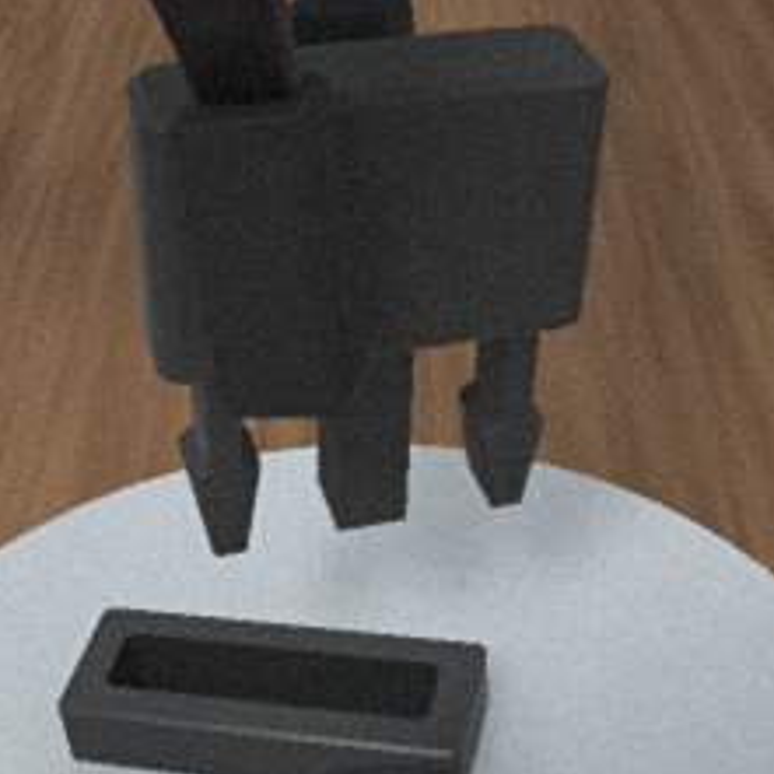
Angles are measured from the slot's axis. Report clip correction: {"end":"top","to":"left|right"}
{"end":"top","to":"left"}

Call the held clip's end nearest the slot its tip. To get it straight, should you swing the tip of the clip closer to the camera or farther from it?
closer

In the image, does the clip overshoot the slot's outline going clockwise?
No.

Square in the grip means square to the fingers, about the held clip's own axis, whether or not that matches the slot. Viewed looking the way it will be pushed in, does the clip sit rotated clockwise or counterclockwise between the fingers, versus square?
counterclockwise

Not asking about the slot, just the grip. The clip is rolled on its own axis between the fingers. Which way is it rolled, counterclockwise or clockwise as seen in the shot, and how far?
Counterclockwise, 29°

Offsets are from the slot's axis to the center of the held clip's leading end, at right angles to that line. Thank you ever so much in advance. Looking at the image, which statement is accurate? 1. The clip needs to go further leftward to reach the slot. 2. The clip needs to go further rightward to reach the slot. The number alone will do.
1

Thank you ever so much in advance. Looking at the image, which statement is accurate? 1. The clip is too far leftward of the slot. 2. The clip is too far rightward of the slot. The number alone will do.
2

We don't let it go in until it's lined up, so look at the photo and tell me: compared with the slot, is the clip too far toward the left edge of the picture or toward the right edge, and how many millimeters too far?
Toward the right edge, 10 mm

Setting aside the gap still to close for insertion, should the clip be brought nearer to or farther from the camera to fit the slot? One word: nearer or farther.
nearer

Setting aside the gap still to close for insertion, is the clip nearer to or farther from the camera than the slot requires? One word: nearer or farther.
farther
